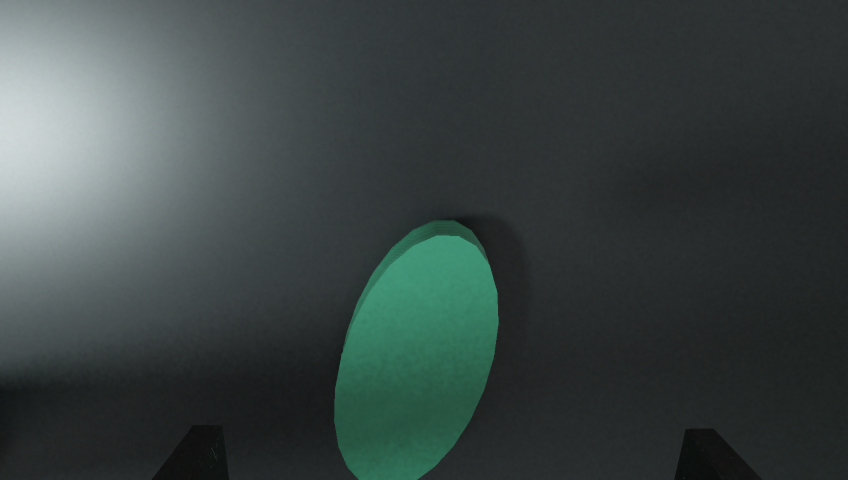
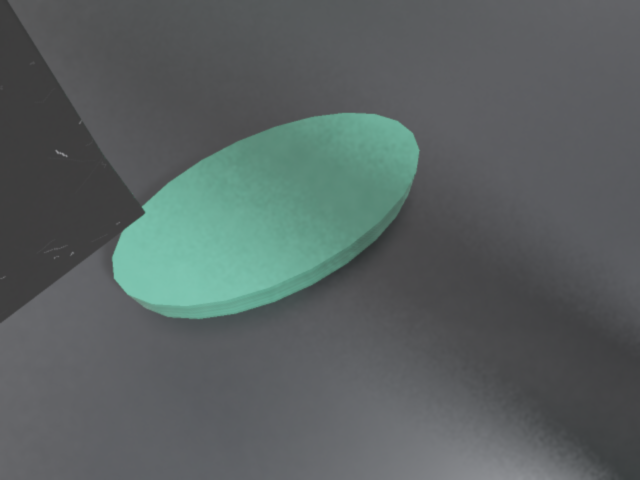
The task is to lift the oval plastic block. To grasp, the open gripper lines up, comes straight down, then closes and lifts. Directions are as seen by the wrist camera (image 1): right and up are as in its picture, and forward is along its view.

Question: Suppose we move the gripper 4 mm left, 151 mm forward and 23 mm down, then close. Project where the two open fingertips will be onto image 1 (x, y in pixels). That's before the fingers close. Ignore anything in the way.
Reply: (331, 386) and (522, 388)

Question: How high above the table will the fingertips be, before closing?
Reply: 6 mm

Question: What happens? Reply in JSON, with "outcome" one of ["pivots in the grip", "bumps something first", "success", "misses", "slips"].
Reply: {"outcome": "success"}
